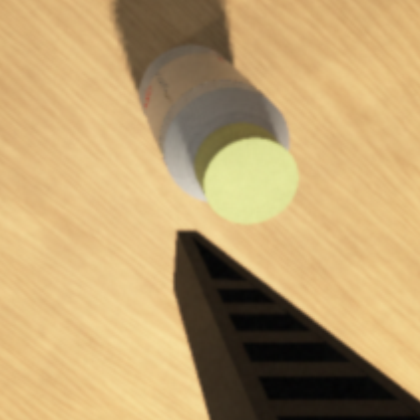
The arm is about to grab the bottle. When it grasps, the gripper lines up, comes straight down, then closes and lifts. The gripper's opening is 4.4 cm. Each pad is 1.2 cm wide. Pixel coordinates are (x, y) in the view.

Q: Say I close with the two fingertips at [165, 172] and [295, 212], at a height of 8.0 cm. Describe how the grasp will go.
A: It's held firmly, and lifts cleanly.
